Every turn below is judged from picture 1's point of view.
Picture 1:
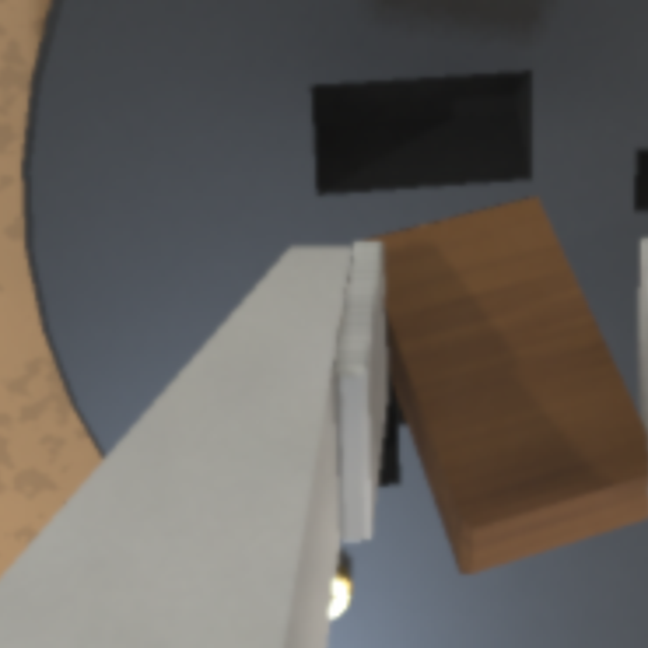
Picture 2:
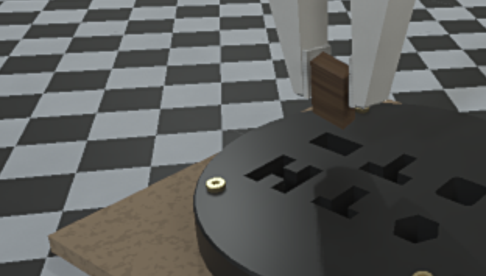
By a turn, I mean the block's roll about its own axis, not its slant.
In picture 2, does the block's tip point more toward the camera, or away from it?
Away
